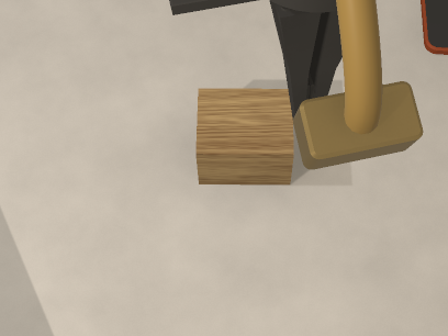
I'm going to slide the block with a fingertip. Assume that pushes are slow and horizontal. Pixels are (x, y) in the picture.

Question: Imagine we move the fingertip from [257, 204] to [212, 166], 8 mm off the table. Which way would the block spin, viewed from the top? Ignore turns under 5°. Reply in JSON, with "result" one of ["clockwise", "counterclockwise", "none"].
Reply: {"result": "clockwise"}
